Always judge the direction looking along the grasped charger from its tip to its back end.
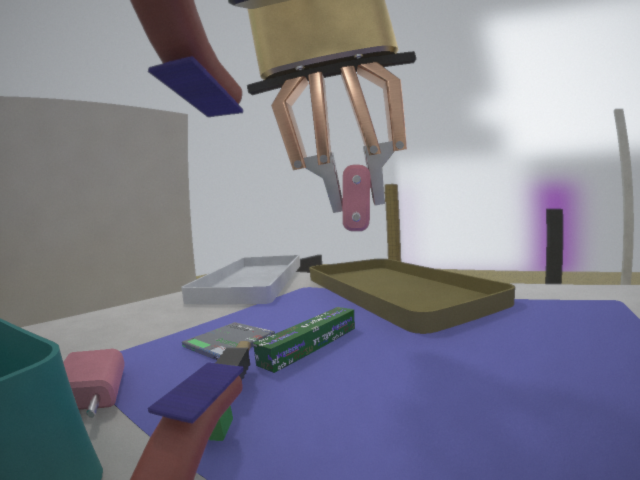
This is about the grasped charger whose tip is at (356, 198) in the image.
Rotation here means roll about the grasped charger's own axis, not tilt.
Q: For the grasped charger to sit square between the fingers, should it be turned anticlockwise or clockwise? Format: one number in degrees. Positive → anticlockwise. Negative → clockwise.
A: +11

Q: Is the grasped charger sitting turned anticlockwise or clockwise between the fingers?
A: Clockwise
